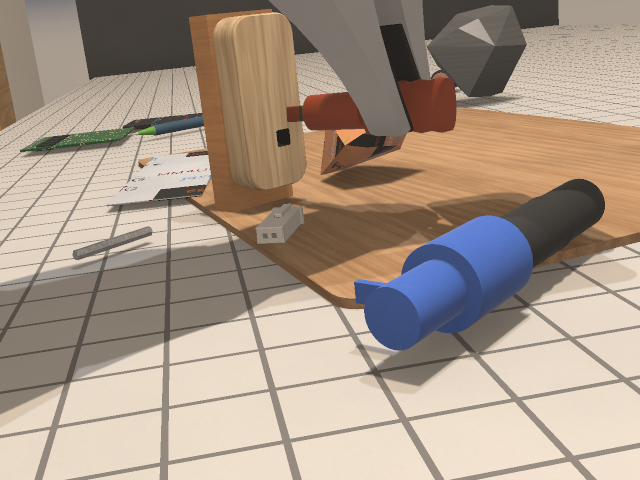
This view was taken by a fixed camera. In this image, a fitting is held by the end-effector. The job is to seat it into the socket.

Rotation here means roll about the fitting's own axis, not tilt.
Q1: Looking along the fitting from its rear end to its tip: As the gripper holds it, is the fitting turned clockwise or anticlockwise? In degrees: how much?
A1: Clockwise, 27°
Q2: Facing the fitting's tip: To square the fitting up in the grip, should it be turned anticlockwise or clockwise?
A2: Clockwise
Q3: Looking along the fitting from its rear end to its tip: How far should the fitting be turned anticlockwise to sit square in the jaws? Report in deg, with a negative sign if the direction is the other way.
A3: 27
